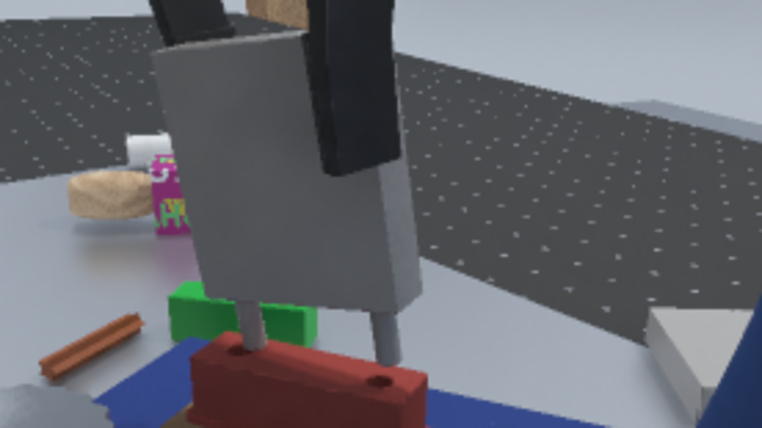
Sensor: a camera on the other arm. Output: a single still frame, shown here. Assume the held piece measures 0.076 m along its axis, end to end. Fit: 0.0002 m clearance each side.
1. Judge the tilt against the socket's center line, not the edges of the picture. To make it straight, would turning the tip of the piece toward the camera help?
No
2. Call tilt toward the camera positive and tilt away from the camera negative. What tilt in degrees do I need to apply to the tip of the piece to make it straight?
-2°
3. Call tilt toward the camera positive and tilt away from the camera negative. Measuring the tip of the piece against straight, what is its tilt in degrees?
+2°
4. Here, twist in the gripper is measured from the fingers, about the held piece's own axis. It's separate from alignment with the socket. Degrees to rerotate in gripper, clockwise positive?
+24°
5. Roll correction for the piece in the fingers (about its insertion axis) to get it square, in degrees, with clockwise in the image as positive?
24°
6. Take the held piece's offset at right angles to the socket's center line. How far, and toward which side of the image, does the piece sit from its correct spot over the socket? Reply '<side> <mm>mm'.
right 3.3mm
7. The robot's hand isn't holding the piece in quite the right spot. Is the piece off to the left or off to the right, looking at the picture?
It's off to the right.
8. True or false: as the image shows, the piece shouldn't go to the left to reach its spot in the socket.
False
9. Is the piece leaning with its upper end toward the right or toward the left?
Its upper end is leaning toward the left.
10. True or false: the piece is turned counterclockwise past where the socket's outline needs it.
False
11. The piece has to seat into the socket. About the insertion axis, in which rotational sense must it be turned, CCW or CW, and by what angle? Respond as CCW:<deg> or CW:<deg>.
CCW:6
